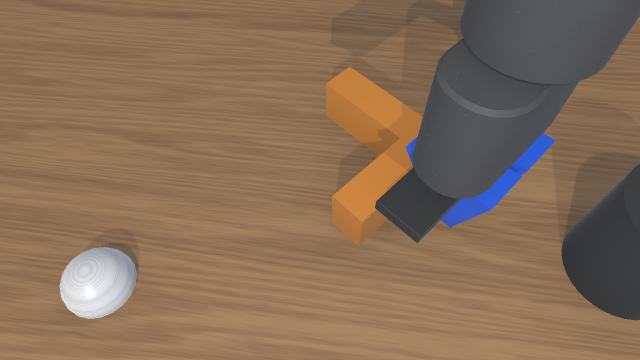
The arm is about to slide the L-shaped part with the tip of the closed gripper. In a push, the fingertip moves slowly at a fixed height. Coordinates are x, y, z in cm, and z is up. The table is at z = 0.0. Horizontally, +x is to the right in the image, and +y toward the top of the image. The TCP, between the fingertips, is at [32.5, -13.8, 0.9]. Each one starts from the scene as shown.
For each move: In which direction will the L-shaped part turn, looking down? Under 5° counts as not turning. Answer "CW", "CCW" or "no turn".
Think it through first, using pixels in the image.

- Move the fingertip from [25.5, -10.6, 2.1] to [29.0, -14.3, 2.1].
Center of mass: [382, 150]
Path: [314, 147] to [386, 207]
Looking along the push, its line passes 2.9 cm right of the center of mass.
Pushing on the right turns it counterclockwise.
Answer: CCW

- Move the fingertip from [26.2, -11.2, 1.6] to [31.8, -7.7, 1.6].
Center of mass: [382, 150]
Path: [328, 161] to [424, 112]
Looking along the push, its line passes 0.9 cm left of the center of mass.
Pushing on the left turns it clockwise.
Answer: CW
